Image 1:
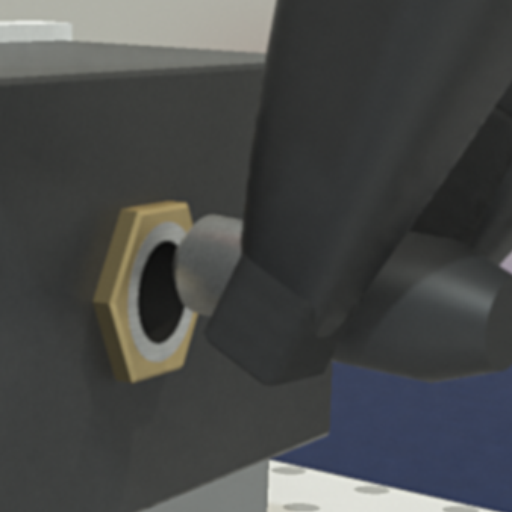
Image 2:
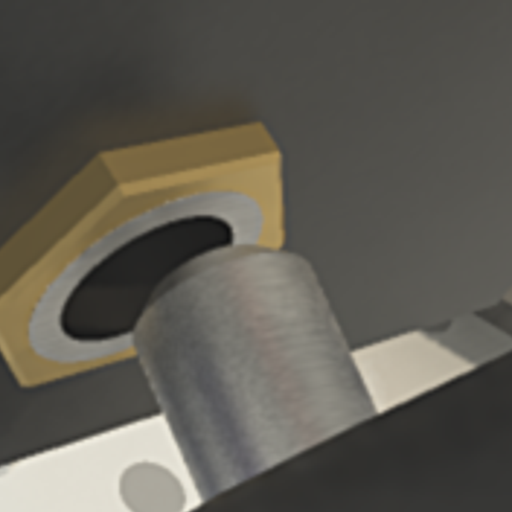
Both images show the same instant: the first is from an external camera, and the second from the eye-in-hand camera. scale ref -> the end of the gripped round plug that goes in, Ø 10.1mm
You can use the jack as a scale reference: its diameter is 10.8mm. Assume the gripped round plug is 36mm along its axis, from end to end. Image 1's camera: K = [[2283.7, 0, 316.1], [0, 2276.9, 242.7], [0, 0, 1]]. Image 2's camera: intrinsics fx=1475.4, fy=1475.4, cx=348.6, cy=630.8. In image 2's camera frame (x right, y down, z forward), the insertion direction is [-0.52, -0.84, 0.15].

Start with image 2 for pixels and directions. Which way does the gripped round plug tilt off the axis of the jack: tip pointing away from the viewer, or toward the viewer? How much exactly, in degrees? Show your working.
Tip at [211, 283]
10 mm back along its center line: [287, 450]
If it were straight, that would be at [310, 440]
The difference has a component of 1.7 px toward the viewer
At about 5.27 px/mm, that's 1.7 / 5.27 = 0.3 mm
Its rear end leans asin(0.3 / 10) = 2° that way, so its tip points away from the viewer
Answer: 2° away
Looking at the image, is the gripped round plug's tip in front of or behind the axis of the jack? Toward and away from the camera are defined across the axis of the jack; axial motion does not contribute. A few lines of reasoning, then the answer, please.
Image 2: tip at [211, 283], jack at [147, 280]
Image 1: tip at [193, 261], jack at [162, 292]
Let g be the gap along the axis, d the offset away from image 2's camera, and s the offset to the right in image 2
s ≈ 2.8 mm
In image 2 it looks 1.8 mm out along the axis: 0.92 g + 0.4 d - 0.01 s = 1.8
In image 1 it looks -3.4 mm across the axis (down is positive): 0.67 d - 0.74 s = -3.4
Solving: g = 2.8 mm, d = -2.0 mm
Answer: In front
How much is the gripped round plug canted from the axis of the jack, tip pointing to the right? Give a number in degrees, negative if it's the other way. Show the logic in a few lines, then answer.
Tip at [211, 283]
10 mm back along its center line: [287, 450]
If it were straight, that would be at [310, 440]
The difference has a component of 25.7 px to the left
At about 19.5 px/mm, that's 25.7 / 19.5 = 1.3 mm
Its rear end leans asin(1.3 / 10) = 7° that way, so its tip points to the right
Answer: +7
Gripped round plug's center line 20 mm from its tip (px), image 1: [361, 295]
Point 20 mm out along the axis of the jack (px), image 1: [341, 312]
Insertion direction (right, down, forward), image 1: [-0.90, -0.09, 0.42]
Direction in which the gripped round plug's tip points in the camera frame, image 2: [-0.40, -0.90, 0.17]
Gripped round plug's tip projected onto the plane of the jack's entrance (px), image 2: [183, 238]
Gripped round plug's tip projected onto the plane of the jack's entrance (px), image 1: [168, 259]
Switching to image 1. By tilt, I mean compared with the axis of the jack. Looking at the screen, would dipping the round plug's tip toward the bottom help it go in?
Yes
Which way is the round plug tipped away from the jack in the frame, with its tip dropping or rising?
rising
